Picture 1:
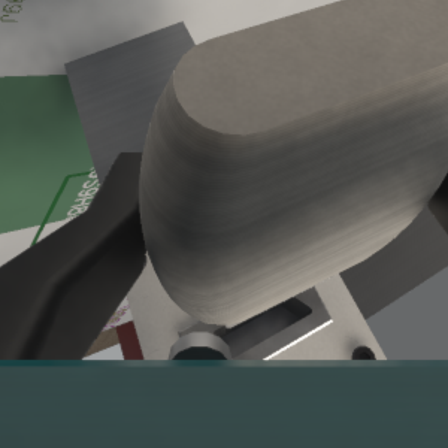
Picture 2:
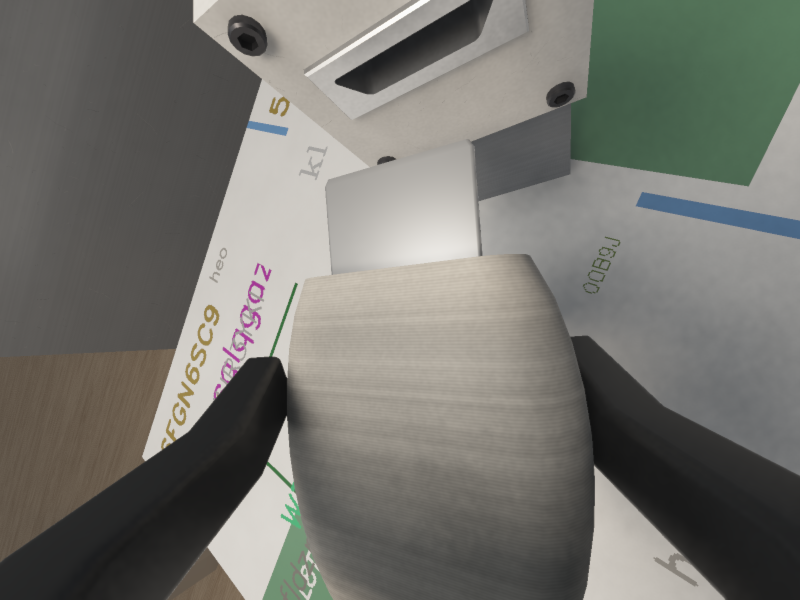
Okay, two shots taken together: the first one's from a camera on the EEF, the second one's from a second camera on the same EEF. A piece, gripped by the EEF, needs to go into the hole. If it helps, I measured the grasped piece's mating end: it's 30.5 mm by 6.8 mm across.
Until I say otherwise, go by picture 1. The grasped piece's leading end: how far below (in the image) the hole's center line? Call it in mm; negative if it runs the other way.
-5.5

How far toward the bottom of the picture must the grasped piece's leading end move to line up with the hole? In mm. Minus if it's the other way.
+5.5

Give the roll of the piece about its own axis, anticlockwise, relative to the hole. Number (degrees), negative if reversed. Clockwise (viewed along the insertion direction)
-1

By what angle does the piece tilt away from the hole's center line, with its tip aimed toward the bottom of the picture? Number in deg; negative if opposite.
+8

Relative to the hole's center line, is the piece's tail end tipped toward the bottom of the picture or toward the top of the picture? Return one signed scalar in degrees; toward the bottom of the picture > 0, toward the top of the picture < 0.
-8

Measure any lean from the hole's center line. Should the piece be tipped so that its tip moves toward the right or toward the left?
Its tip should move toward the right.

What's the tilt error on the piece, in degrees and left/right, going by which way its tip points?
2° left

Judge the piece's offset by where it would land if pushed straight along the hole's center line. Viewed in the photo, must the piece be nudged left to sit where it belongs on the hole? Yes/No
Yes

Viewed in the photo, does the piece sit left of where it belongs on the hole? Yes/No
No
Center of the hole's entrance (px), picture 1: (255, 326)
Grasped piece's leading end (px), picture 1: (277, 287)
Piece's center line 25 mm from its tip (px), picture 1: (288, 241)
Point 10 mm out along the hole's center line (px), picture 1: (257, 320)
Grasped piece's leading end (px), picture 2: (397, 167)
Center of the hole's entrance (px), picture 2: (412, 55)
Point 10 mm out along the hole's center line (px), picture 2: (418, 104)
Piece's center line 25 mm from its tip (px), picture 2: (407, 297)
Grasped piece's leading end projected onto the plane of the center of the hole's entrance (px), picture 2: (389, 83)
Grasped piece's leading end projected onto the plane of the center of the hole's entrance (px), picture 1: (272, 301)
